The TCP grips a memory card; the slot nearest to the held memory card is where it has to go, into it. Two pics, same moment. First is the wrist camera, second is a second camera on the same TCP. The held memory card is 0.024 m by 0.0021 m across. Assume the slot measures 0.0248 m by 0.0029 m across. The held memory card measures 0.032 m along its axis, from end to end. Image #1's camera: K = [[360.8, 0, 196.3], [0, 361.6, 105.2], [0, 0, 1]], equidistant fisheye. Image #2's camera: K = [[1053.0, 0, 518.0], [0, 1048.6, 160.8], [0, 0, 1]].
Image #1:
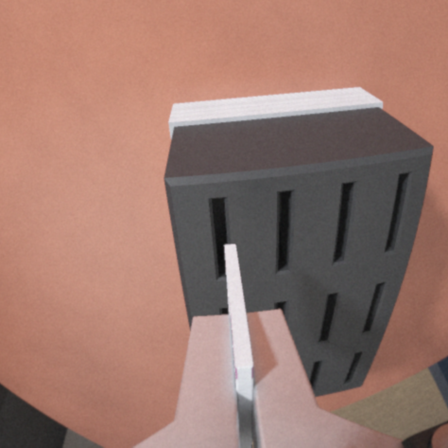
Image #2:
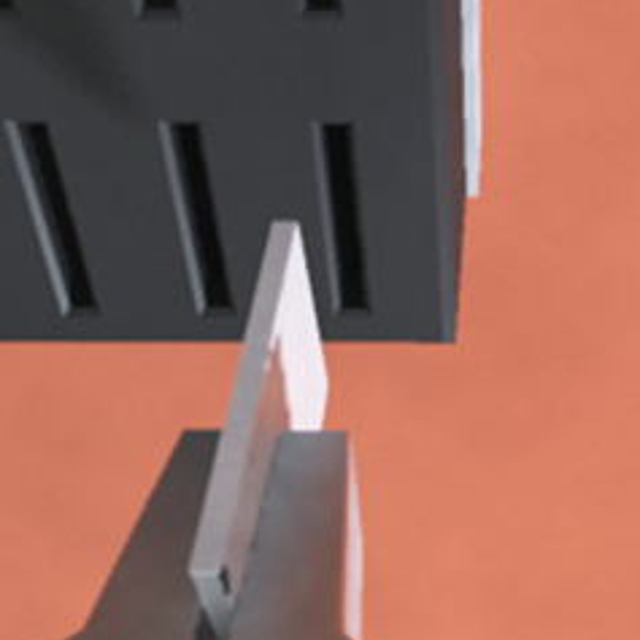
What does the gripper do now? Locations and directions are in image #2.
Swing the memory card's back end 3 degrees left and 10 degrees closer to the camera, pivoting on its leading end. Shift the memory card 2 mm right and 1 mm farther from the camera. Then push it straight in.
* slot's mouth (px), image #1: (221, 242)
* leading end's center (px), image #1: (232, 292)
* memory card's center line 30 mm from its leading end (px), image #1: (244, 407)
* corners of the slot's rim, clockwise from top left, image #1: (211, 200), (224, 199), (230, 278), (218, 279)
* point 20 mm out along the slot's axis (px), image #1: (226, 304)
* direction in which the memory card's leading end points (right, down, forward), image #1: [0.03, -0.12, 0.99]
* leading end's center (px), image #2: (302, 308)
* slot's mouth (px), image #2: (343, 225)
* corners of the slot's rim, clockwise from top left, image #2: (318, 126), (346, 126), (365, 312), (339, 312)
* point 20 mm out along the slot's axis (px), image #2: (312, 353)
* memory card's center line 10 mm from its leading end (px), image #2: (285, 396)
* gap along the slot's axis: 15 mm
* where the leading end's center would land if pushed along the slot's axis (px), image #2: (327, 213)
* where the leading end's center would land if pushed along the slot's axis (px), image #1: (228, 247)
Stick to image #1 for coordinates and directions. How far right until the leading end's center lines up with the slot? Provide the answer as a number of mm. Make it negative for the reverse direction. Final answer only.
-2
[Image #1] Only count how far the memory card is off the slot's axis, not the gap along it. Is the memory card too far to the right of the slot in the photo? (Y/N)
Y
